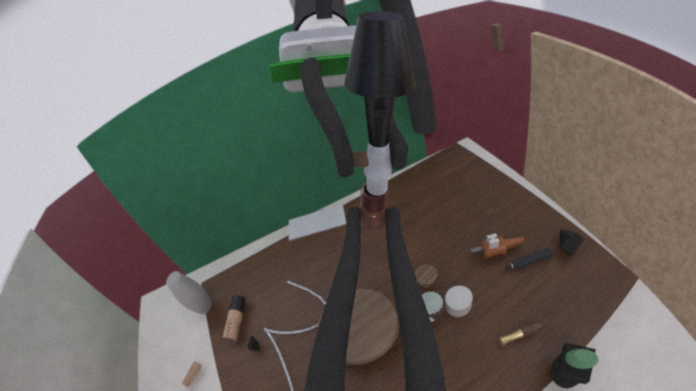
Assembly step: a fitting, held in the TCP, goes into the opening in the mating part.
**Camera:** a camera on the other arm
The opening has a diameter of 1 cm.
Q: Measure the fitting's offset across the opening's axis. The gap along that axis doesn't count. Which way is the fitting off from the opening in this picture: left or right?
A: right
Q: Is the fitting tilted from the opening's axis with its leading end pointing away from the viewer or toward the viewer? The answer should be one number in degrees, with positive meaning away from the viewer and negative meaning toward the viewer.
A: 1
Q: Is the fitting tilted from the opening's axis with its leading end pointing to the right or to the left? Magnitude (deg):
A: 0 degrees
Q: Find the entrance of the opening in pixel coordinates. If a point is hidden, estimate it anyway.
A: (374, 189)
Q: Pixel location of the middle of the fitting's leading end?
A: (377, 188)
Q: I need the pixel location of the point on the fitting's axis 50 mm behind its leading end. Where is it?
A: (379, 94)
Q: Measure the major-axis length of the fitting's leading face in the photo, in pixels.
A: 19 px
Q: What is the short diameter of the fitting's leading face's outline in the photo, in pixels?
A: 14 px
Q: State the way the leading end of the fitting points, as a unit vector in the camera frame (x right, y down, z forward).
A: [0.04, 0.69, 0.72]
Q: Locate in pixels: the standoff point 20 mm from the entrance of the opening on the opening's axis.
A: (375, 156)
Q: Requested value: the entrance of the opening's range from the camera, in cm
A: 14.9 cm
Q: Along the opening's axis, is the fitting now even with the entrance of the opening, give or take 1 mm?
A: yes
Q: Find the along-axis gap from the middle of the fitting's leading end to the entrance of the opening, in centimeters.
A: 0.0 cm
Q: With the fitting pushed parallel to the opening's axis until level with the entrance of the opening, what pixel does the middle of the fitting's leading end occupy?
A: (377, 188)
